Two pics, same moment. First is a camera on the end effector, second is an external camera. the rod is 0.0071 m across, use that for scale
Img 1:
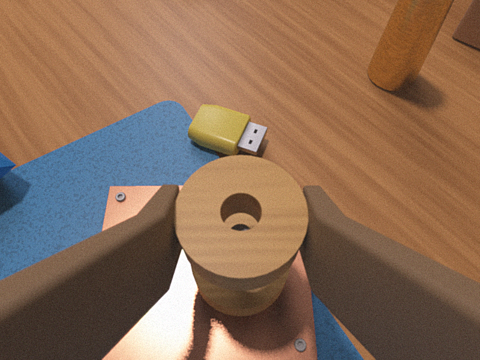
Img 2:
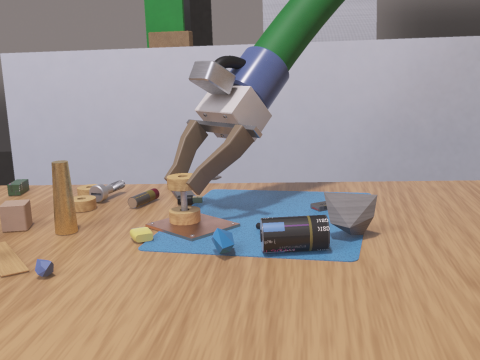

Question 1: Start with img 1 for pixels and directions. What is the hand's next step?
It's lined up and straight, so guide it straight on.
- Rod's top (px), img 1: (240, 234)
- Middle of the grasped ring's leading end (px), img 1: (240, 230)
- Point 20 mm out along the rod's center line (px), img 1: (240, 205)
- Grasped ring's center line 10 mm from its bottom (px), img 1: (241, 215)
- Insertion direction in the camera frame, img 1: [0.00, 0.49, 0.87]
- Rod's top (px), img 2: (183, 191)
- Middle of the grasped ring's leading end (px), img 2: (183, 187)
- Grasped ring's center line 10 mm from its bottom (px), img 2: (182, 178)
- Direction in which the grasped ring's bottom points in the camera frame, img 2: [0.04, 0.98, 0.21]
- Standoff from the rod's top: 0.4 cm
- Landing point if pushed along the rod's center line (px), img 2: (183, 191)
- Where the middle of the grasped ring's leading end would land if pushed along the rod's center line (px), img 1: (240, 235)
